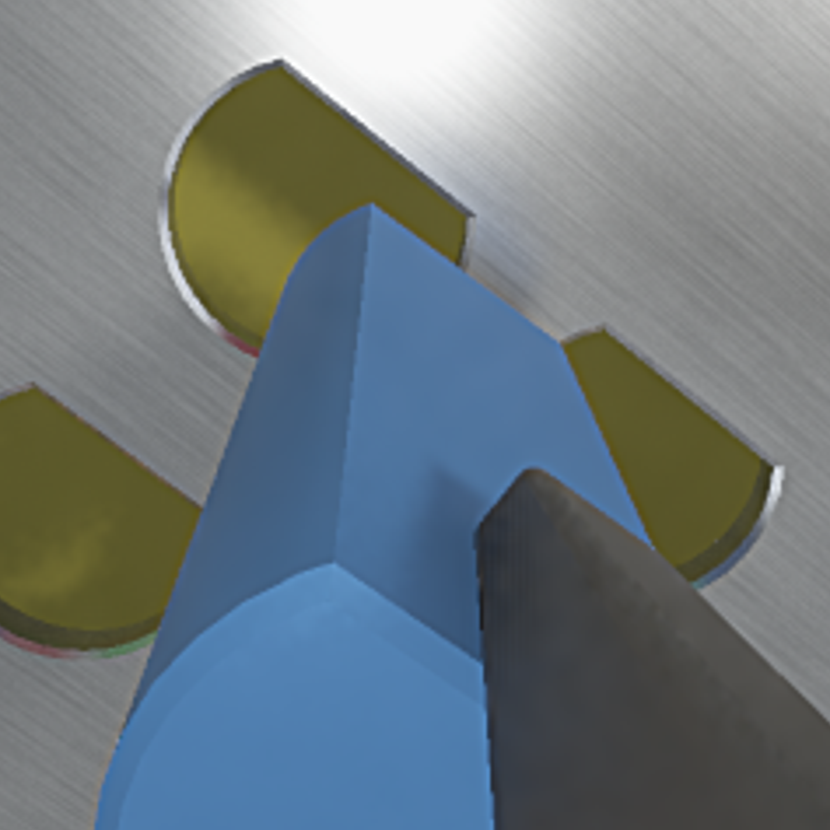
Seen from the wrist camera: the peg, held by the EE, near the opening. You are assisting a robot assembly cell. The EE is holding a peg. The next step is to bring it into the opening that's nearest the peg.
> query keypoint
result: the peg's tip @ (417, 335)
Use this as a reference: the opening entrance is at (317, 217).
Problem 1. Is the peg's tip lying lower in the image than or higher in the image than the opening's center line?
lower
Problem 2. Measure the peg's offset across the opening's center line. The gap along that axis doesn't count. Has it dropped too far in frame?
Yes
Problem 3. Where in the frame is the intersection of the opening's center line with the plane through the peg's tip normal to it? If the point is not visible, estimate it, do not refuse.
(311, 235)
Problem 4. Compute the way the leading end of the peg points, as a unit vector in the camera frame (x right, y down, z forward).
[0.00, -0.27, 0.96]
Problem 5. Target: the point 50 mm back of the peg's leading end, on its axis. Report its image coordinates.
(425, 470)
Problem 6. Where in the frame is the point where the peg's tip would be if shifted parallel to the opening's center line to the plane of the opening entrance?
(415, 311)
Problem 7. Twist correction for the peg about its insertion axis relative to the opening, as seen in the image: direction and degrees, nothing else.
clockwise 2°
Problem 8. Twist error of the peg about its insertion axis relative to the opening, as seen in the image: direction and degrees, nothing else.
counterclockwise 2°
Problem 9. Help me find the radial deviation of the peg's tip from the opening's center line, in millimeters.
17 mm
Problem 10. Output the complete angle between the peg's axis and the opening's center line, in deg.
0°
